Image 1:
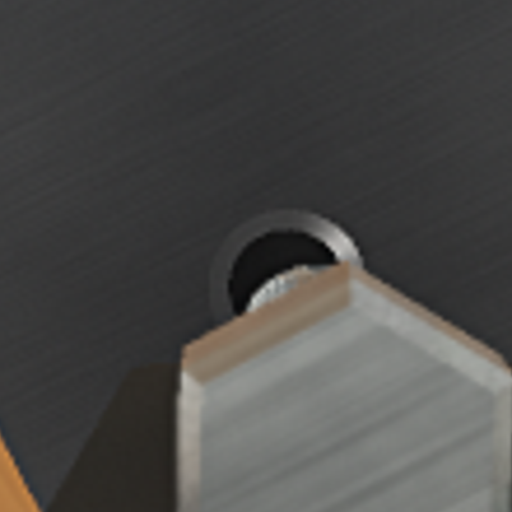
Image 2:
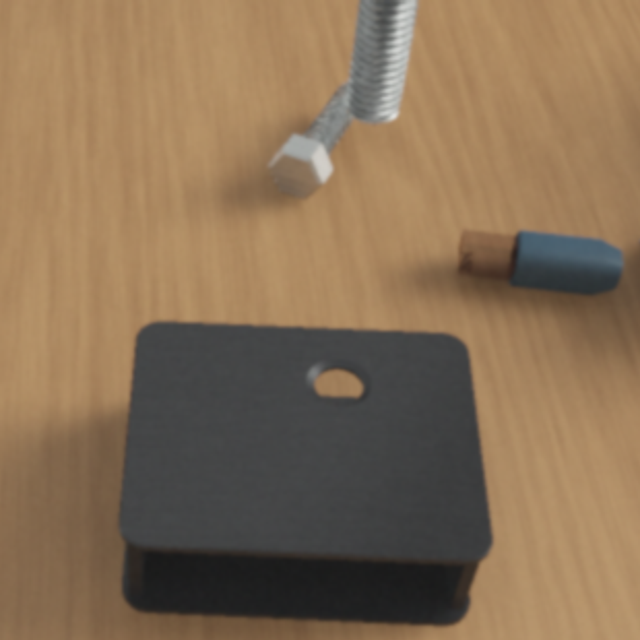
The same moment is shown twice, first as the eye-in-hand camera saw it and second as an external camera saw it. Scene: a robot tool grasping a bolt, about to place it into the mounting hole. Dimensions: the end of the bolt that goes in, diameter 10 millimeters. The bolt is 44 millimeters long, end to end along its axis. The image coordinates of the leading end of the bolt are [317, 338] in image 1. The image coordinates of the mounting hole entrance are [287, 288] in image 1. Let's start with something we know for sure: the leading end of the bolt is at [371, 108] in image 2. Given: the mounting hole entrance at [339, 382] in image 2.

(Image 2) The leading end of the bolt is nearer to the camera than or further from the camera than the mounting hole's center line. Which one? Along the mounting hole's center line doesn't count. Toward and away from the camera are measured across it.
nearer

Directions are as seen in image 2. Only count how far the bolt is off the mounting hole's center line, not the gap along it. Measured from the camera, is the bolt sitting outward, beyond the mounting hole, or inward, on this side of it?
Inward
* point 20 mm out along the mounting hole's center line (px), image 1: [291, 316]
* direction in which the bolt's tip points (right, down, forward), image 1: [0.00, -0.21, 0.98]
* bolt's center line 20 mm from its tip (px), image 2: [387, 7]
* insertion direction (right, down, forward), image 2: [-0.01, 0.60, 0.80]
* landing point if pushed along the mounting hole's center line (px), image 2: [325, 399]
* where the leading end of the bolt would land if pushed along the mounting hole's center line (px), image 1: [292, 222]
